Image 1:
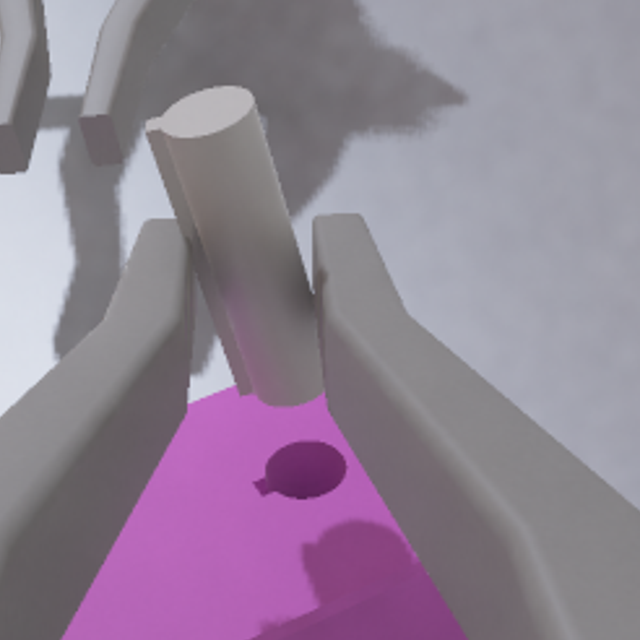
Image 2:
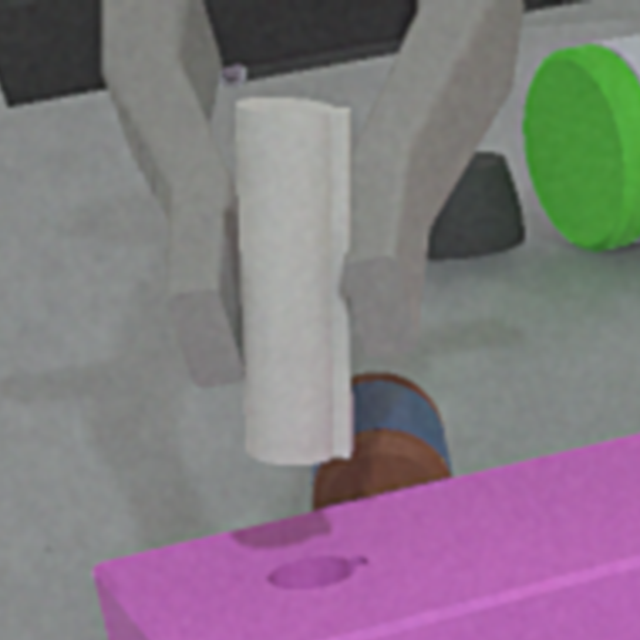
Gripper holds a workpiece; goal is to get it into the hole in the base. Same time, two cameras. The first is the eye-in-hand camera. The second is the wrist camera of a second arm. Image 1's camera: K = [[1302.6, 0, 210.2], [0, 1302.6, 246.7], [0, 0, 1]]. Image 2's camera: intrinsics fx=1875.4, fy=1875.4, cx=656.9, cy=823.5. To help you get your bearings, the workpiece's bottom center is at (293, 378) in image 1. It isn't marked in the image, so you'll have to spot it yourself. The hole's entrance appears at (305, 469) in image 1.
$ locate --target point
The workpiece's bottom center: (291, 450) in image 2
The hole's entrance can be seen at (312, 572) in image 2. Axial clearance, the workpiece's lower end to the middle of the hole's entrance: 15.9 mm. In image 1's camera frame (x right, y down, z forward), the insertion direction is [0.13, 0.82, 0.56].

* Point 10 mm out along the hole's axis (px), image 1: (298, 413)
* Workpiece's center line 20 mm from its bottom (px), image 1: (252, 252)
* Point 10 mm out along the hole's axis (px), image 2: (299, 496)
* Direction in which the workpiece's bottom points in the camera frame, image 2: [-0.08, 0.87, 0.49]
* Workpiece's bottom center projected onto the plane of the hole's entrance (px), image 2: (312, 572)
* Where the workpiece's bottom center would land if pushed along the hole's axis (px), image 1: (305, 469)
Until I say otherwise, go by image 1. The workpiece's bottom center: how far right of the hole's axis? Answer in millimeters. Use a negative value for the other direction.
0.0
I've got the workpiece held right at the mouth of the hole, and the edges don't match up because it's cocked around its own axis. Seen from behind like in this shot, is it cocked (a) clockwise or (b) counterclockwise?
a
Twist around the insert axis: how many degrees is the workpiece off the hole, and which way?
25°, clockwise
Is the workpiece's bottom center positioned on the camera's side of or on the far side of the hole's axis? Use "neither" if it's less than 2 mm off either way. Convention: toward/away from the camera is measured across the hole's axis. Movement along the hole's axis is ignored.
neither
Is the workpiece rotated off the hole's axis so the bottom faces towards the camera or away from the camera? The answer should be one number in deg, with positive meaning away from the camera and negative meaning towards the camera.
-1
